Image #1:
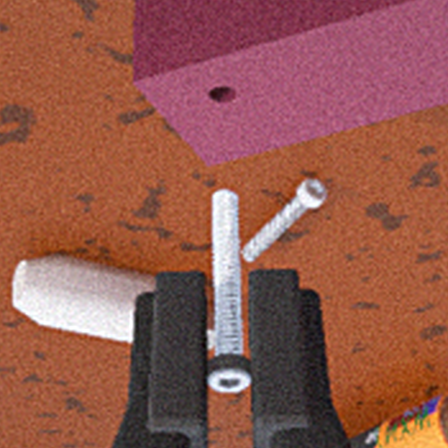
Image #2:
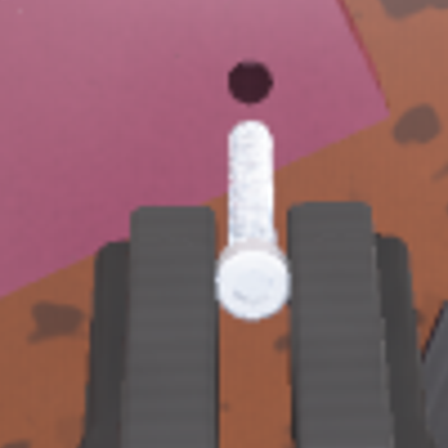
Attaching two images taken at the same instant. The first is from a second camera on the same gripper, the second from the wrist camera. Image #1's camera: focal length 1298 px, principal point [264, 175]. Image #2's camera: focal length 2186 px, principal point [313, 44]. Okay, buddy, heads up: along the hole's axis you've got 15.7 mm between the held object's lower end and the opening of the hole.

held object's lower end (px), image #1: [225, 196]
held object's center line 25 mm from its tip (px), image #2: [252, 283]
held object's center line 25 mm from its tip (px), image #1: [229, 377]
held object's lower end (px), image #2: [249, 139]
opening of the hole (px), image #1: [222, 94]
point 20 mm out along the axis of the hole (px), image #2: [250, 138]
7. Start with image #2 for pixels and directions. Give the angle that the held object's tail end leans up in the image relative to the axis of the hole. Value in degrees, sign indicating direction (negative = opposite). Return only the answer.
-8.0
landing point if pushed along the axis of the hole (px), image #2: [249, 95]
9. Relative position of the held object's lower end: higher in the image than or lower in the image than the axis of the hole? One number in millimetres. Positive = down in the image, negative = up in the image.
1.0
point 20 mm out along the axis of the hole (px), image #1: [225, 232]
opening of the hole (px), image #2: [250, 82]
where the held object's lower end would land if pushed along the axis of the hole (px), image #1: [223, 89]
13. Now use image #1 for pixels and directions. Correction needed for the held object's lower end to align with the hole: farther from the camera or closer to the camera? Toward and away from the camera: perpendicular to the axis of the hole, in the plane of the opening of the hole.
farther
